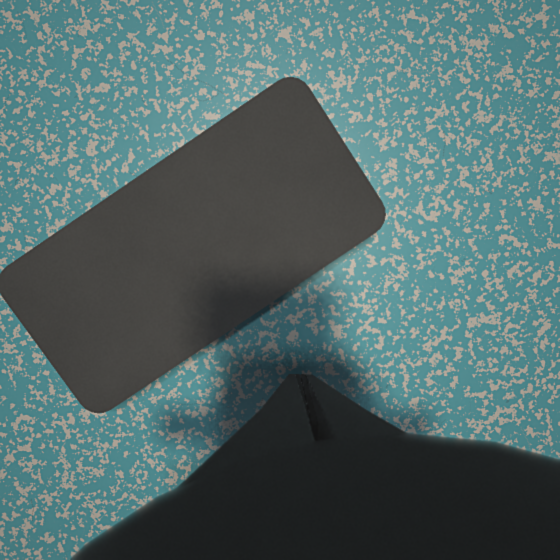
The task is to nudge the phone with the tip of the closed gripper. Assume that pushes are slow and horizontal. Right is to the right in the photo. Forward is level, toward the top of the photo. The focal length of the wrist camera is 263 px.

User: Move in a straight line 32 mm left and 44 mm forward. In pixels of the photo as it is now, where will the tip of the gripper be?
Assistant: [218, 282]

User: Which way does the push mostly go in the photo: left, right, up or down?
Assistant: up

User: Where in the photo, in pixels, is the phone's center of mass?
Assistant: [195, 250]

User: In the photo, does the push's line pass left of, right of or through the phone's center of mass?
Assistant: Through it

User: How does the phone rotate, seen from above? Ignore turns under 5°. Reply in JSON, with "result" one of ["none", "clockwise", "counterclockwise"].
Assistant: {"result": "none"}

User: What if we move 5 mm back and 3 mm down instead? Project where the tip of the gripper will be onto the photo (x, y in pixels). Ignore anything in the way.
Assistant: [299, 398]
